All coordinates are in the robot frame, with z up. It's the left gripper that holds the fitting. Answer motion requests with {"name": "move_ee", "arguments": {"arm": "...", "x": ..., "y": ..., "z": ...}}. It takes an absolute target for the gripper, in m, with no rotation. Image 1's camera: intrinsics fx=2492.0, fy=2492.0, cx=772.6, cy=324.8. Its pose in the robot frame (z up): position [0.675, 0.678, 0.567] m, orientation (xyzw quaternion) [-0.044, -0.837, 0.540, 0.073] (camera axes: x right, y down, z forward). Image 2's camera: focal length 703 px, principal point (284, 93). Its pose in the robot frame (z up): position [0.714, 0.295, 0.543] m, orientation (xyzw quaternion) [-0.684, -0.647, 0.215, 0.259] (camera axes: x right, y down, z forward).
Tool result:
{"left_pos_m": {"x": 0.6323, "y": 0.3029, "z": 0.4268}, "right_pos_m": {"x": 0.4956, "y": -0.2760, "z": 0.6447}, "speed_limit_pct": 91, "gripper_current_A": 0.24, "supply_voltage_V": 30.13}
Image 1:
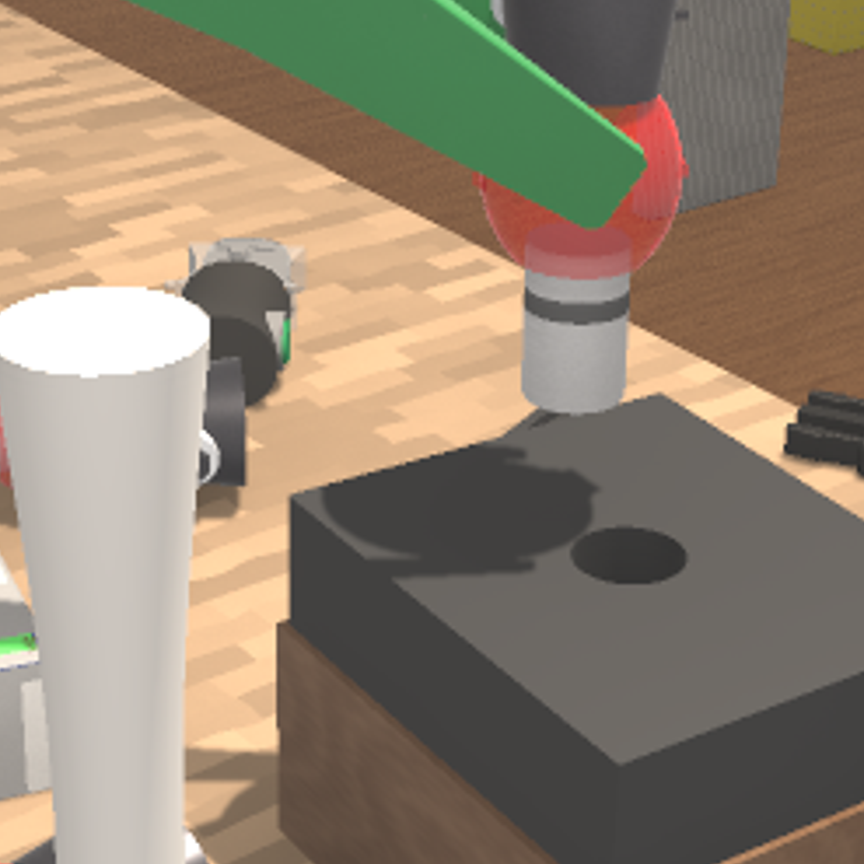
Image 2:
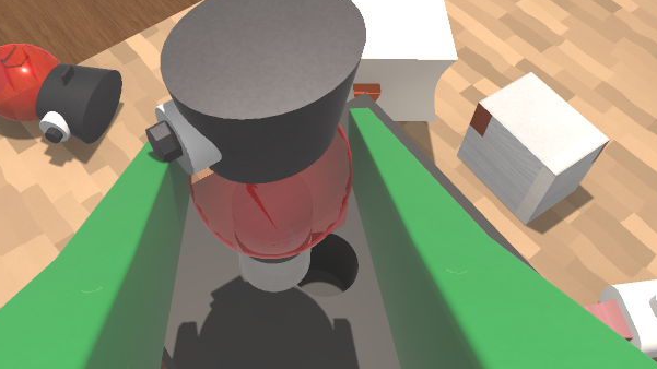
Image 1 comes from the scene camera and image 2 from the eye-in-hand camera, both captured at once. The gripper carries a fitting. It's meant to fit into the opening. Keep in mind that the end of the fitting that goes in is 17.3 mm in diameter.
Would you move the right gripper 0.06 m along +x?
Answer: {"name": "move_ee", "arguments": {"arm": "right", "x": 0.5556, "y": -0.2760, "z": 0.6447}}
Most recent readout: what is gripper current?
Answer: 0.24 A
